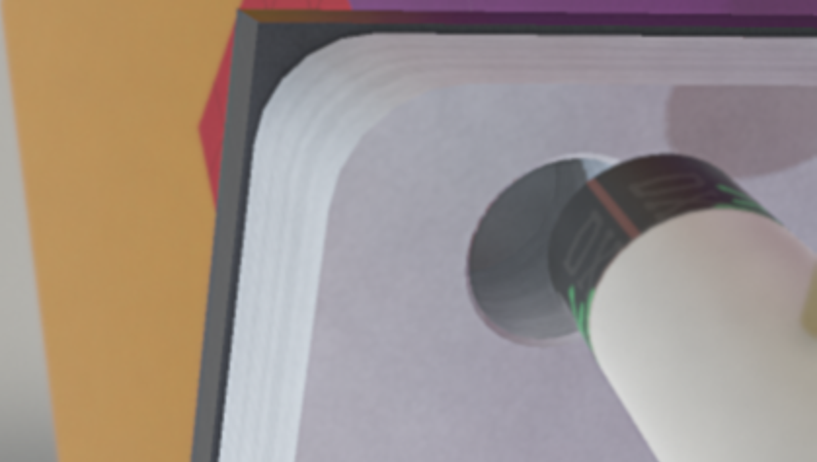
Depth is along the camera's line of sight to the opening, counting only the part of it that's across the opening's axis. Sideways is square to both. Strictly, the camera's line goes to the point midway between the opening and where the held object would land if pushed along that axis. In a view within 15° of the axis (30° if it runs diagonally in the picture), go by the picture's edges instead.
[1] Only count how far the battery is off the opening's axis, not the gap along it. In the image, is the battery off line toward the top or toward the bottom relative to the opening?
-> Toward the top
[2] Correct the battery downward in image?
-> Yes
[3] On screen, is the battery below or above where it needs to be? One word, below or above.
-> above
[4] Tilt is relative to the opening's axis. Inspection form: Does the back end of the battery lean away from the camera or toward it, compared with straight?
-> The back end leans 11° toward the camera.
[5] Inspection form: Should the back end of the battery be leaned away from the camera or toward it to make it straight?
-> The back end should be leaned 11° away from the camera.
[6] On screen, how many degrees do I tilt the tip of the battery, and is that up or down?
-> 9°, down
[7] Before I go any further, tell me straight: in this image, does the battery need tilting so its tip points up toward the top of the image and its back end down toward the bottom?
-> No
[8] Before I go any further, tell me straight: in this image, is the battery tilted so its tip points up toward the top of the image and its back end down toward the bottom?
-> Yes
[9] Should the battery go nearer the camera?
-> No
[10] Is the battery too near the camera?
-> Yes
